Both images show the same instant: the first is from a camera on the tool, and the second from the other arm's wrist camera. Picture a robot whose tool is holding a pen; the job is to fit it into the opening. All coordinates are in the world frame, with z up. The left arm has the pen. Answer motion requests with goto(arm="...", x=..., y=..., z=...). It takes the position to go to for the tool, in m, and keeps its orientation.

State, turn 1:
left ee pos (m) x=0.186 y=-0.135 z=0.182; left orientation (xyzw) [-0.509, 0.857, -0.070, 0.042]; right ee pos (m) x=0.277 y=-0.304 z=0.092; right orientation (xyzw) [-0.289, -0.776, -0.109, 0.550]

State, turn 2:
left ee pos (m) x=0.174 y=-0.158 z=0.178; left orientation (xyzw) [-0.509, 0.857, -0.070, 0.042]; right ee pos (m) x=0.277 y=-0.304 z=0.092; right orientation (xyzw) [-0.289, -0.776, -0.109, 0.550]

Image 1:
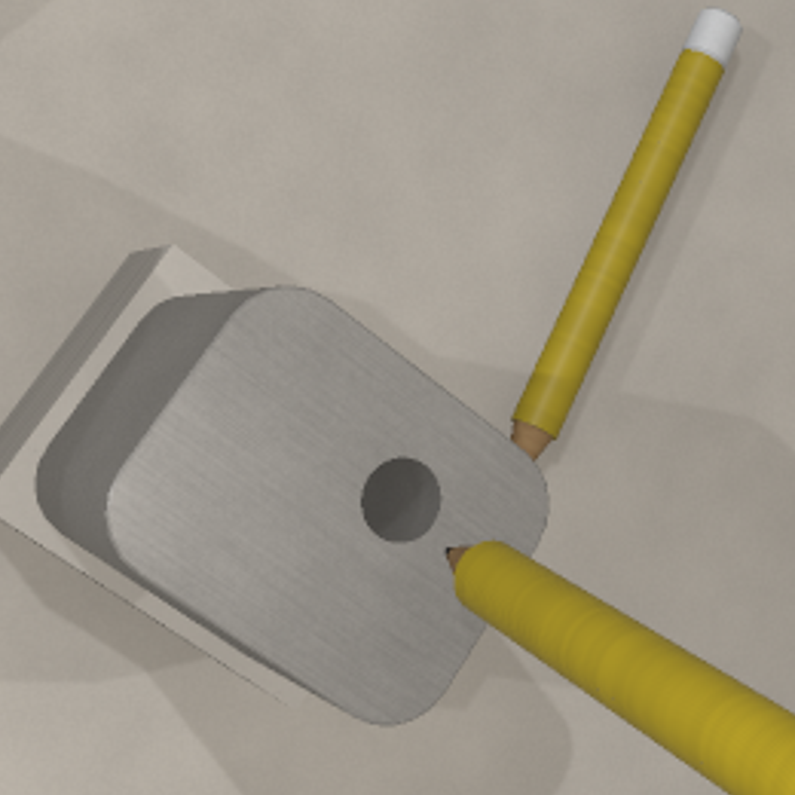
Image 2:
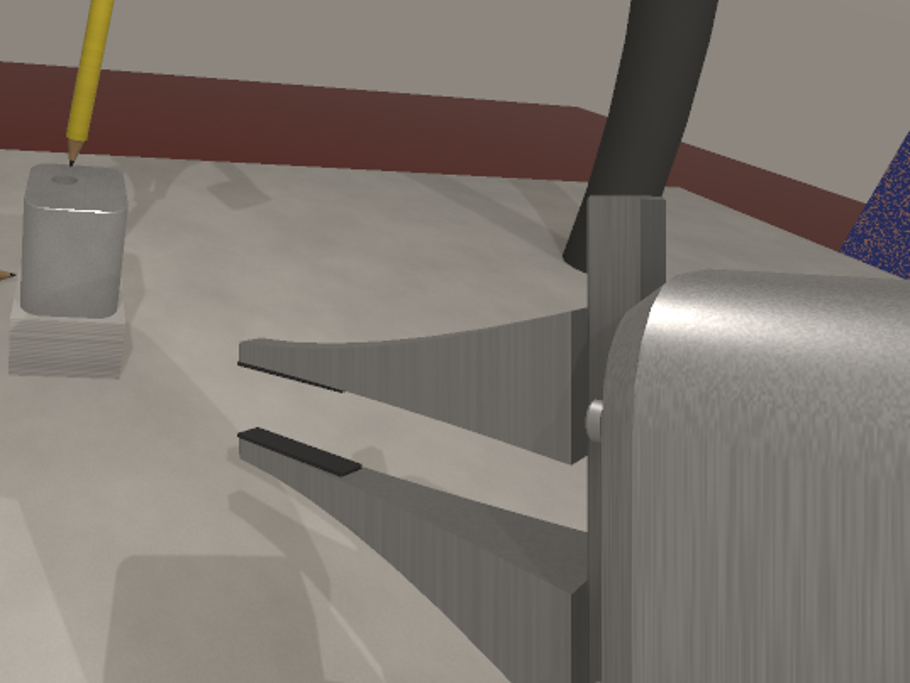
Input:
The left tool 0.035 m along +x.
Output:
goto(arm="left", x=0.209, y=-0.158, z=0.178)
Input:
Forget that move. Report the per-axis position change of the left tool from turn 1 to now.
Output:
x=-0.012 y=-0.023 z=-0.004
